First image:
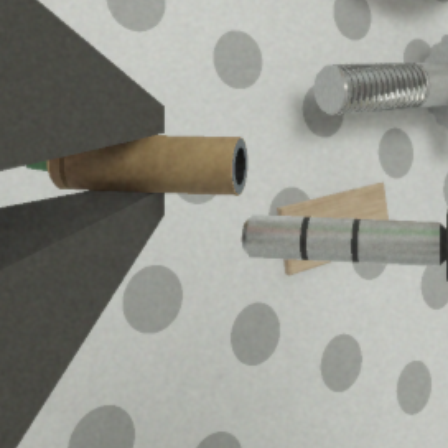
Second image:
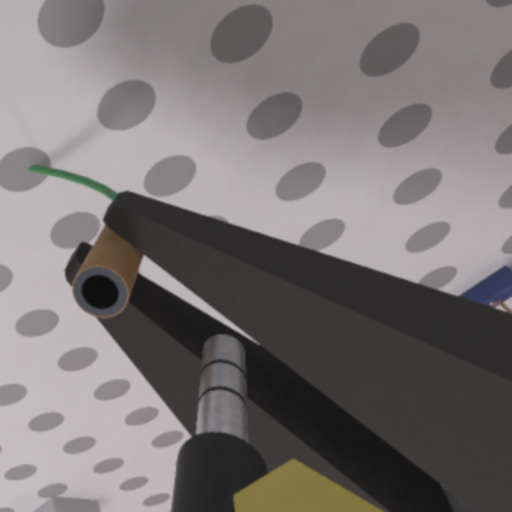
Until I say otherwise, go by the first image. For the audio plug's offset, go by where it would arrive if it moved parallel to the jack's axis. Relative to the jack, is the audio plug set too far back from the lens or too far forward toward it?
Too far forward toward the lens, 19 mm.

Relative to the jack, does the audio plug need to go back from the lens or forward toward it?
Back from the lens, 19 mm.

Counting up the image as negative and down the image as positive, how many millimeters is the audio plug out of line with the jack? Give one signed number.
+11 mm

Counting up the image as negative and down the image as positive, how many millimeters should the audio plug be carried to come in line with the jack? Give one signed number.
-11 mm
